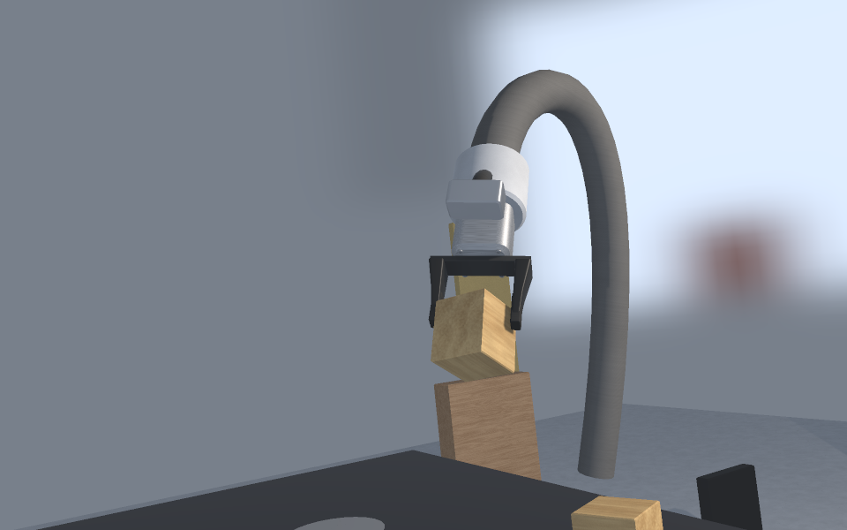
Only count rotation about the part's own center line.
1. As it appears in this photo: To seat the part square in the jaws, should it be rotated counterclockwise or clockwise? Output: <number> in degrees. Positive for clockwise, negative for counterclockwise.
27
